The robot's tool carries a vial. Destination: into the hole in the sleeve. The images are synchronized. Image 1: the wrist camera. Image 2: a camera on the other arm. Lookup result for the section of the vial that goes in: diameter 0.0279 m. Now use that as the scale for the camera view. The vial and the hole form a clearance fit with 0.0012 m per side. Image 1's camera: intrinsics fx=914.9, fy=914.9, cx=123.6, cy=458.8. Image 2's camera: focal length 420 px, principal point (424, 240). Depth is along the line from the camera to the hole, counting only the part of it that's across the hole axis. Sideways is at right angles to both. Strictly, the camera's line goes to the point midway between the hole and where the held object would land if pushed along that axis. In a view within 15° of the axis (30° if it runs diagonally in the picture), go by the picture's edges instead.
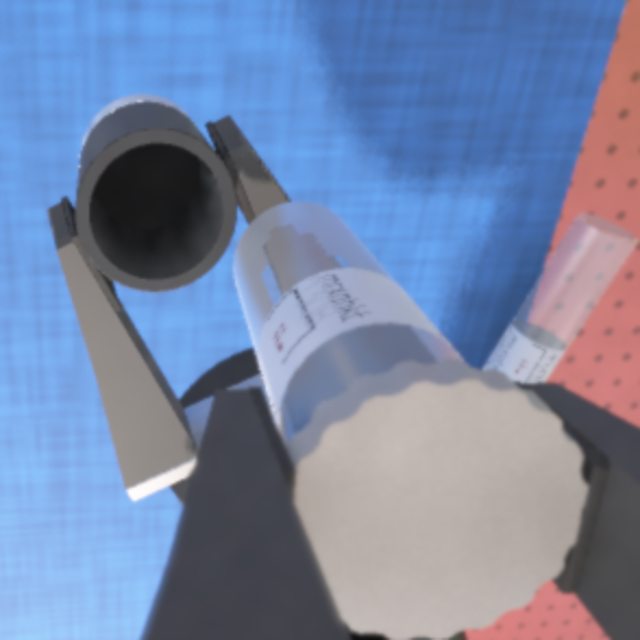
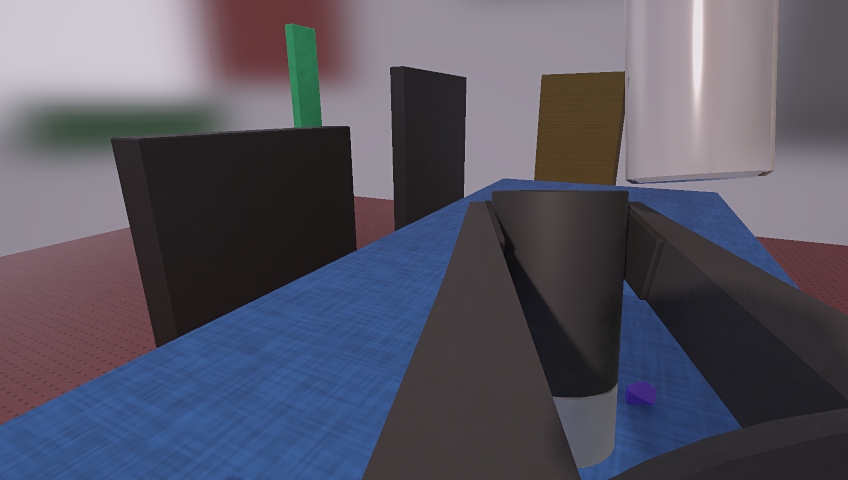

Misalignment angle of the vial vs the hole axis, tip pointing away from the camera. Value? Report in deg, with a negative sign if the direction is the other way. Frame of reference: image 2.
0
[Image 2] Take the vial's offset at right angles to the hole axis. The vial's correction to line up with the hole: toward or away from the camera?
Away
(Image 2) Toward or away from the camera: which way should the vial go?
Away from the camera
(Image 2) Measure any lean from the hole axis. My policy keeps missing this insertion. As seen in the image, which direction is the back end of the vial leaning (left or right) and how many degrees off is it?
Left, 3 degrees
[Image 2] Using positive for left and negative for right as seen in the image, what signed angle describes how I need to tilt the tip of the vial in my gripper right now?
3°
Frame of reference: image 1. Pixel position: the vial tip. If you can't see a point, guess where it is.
(294, 262)
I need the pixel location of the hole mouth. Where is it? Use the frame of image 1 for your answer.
(156, 213)
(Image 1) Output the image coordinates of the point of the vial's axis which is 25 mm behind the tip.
(311, 294)
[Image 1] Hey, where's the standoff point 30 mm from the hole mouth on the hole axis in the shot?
(165, 246)
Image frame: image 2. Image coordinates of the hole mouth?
(557, 190)
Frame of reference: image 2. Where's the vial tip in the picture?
(693, 180)
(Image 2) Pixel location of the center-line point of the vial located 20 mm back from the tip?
(694, 89)
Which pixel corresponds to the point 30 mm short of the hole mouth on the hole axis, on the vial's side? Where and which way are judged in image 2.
(561, 79)
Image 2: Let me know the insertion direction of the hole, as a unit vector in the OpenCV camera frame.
[0.00, 0.99, 0.12]
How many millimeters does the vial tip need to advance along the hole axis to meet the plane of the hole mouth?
2.3 mm
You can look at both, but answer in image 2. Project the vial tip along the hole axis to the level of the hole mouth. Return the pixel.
(693, 190)
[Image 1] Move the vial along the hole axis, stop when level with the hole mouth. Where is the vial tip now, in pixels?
(292, 260)
